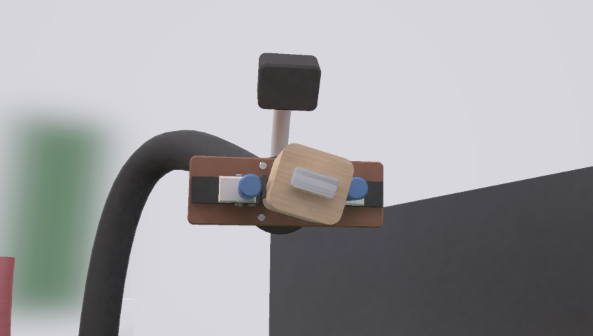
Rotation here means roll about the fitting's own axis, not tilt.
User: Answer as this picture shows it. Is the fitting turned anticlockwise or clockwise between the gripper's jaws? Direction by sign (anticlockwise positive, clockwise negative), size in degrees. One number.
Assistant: -15.2
